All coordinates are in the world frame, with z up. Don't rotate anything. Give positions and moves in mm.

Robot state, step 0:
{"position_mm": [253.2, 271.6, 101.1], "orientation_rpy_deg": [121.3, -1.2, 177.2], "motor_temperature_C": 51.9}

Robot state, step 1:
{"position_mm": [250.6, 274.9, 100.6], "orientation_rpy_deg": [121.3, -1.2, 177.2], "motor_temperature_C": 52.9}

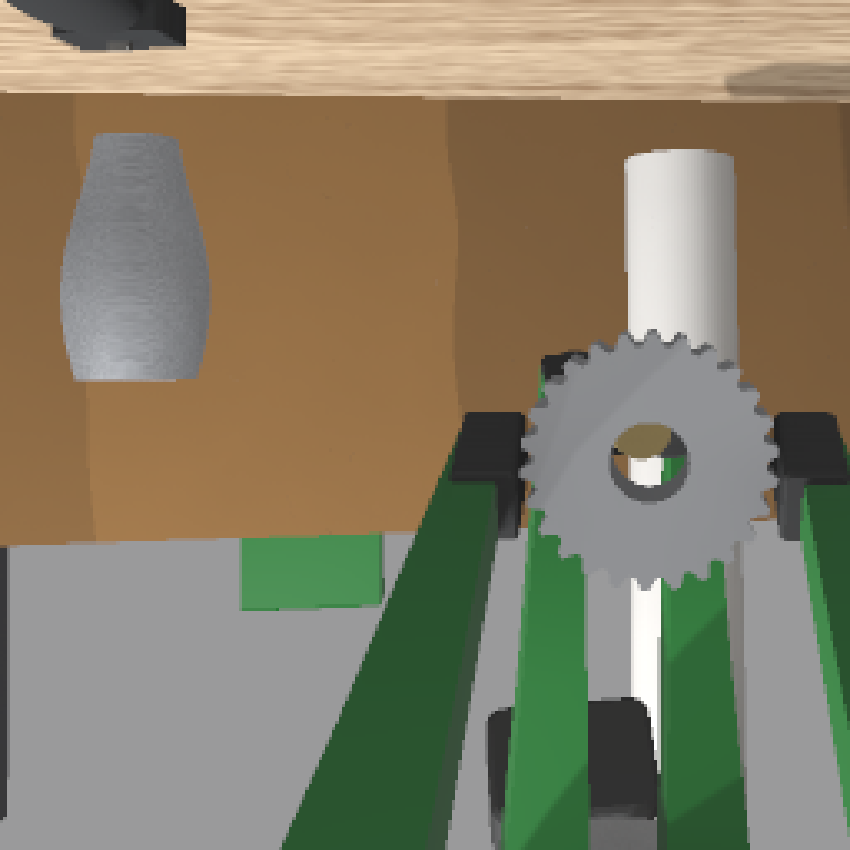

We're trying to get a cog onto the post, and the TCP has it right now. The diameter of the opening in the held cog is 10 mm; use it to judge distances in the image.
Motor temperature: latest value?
52.9 C
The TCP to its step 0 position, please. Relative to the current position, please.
[2.6, -3.3, 0.5]
